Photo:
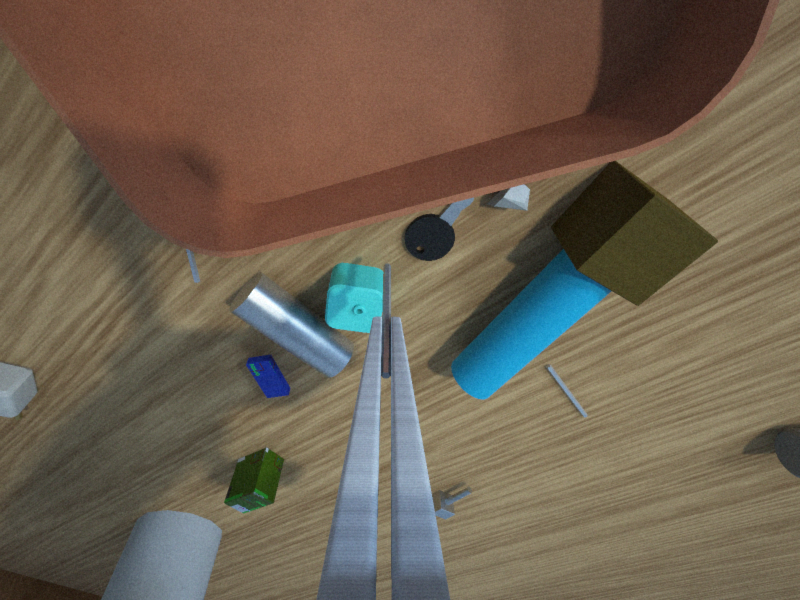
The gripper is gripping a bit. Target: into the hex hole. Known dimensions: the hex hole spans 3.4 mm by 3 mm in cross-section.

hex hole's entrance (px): (359, 311)
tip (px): (387, 266)
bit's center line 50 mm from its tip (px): (386, 351)
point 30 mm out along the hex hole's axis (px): (353, 358)
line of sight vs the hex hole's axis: 40.0°
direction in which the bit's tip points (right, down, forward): [0.00, -0.63, 0.78]
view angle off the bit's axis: 33.2°
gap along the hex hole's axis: 0.41 cm
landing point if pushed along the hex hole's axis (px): (387, 260)
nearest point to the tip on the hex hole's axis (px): (358, 317)
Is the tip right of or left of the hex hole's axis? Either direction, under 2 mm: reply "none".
right
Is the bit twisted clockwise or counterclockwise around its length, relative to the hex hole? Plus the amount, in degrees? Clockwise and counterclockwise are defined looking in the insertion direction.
Can't tell exactly from this view: probably between 17.0° clockwise and 28.0° counterclockwise. I'd look again from closer, or from another side.
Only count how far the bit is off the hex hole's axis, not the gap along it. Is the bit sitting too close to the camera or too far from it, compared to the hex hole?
Too close
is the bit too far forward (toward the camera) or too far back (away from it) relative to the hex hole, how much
too far forward, 29.4 mm
